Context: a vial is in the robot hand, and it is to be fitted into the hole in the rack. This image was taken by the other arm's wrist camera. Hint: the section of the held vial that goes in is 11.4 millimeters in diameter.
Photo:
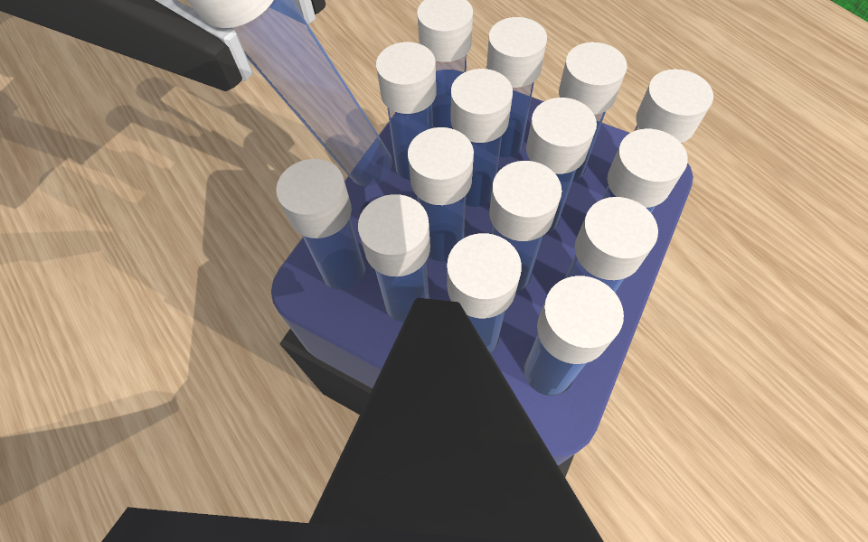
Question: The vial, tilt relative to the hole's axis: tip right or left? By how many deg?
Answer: right, 13 degrees
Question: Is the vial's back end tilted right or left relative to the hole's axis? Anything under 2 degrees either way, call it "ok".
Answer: left
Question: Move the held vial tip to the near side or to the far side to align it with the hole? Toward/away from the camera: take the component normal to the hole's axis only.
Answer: near side
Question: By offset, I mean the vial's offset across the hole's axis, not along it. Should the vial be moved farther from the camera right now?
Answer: No
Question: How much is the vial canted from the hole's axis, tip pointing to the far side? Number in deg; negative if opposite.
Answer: 8
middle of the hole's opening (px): (380, 213)
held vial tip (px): (370, 166)
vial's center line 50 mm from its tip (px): (266, 25)
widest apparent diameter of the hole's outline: 43 px
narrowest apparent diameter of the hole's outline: 36 px
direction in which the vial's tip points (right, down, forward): [0.22, 0.28, 0.93]
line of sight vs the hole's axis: 33 degrees
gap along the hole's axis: 20.1 mm
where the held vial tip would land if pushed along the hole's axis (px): (380, 211)
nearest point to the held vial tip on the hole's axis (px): (371, 169)
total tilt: 16 degrees
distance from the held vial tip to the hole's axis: 0.9 mm
